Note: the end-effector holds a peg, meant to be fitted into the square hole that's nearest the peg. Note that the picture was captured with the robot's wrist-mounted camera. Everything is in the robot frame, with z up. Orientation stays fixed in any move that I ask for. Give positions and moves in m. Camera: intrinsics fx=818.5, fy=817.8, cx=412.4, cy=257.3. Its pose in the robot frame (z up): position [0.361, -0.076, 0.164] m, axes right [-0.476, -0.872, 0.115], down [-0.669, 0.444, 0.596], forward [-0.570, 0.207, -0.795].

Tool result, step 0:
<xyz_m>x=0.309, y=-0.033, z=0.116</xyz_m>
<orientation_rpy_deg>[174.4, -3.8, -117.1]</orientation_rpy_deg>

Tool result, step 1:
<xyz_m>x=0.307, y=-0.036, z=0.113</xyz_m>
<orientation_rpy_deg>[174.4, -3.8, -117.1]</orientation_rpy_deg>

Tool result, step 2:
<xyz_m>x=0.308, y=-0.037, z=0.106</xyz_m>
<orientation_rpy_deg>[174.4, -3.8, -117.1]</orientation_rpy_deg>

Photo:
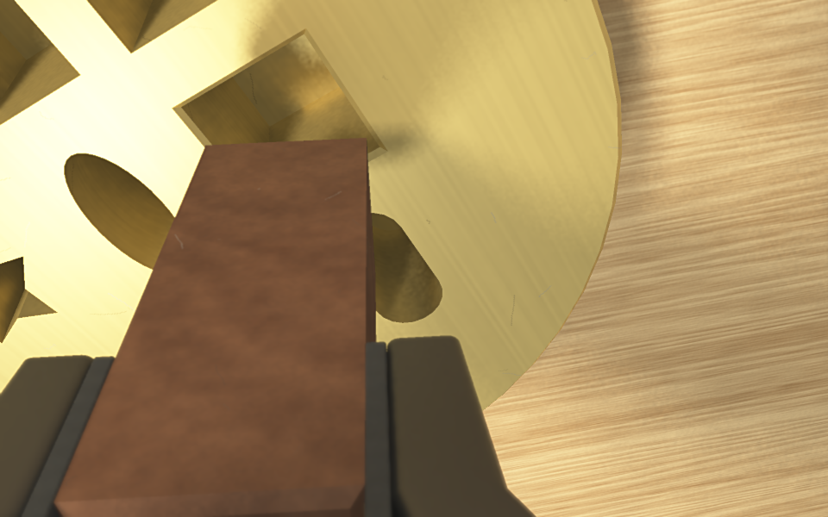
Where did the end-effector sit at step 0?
x=0.309, y=-0.033, z=0.116
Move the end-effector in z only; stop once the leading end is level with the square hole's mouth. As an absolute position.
x=0.308, y=-0.037, z=0.089
